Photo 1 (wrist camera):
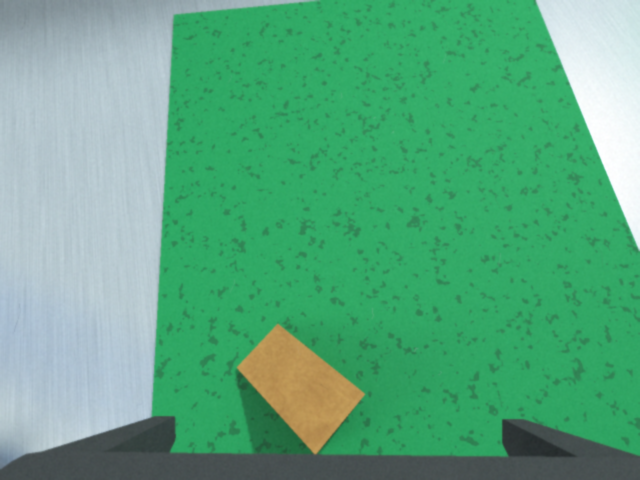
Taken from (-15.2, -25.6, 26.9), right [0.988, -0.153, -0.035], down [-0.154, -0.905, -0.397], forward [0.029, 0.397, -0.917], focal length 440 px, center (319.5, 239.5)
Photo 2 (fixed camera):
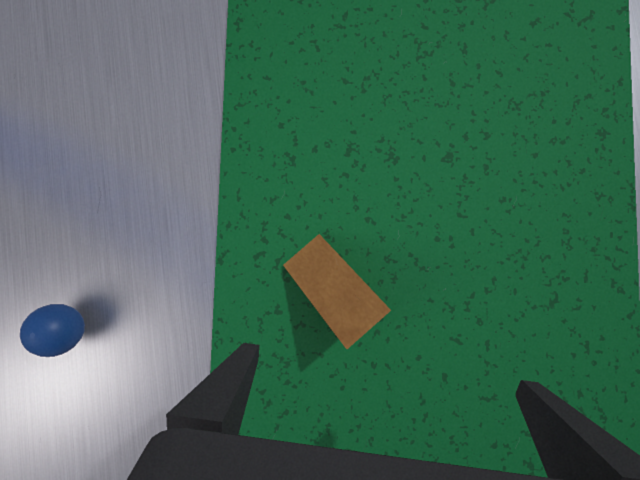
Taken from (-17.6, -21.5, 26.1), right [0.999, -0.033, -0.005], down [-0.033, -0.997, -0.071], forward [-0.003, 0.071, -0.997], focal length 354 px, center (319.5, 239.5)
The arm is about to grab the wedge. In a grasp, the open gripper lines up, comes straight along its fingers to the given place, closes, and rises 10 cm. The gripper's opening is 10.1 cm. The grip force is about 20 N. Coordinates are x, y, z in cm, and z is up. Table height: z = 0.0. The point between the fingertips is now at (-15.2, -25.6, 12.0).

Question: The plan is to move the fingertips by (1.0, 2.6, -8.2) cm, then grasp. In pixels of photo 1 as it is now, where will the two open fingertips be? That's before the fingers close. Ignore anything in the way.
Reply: (247, 370) and (447, 371)

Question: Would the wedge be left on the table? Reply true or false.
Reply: true
